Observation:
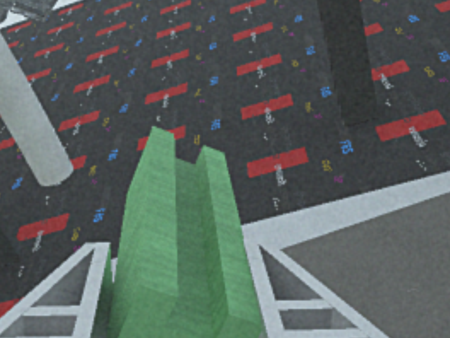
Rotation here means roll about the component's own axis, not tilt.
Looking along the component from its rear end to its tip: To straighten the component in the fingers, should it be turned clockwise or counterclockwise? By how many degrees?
counterclockwise, 23°
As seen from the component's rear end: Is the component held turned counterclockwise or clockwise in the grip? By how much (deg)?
clockwise, 23°
